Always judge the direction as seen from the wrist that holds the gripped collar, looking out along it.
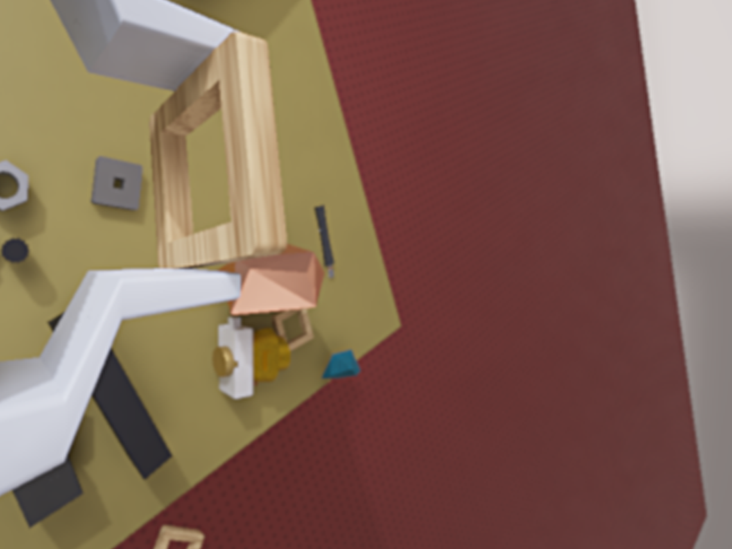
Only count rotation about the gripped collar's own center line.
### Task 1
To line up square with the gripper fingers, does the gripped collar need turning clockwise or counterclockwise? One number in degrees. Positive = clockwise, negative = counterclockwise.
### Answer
7
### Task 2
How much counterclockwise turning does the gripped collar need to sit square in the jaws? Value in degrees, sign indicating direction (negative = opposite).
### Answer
-7
